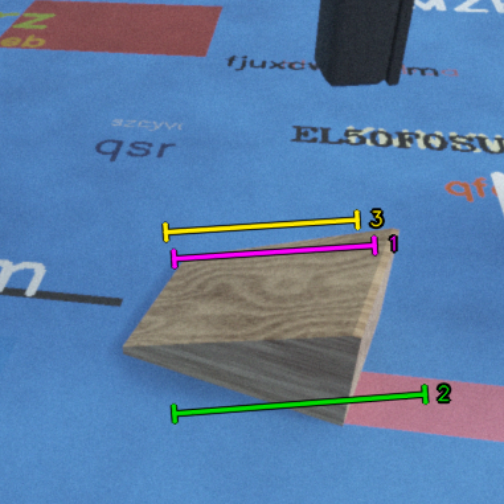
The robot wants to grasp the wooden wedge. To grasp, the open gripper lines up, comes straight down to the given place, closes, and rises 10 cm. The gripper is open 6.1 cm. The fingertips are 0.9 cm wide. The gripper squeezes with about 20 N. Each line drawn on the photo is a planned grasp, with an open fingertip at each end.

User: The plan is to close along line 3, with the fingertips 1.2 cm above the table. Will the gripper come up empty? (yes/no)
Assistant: yes
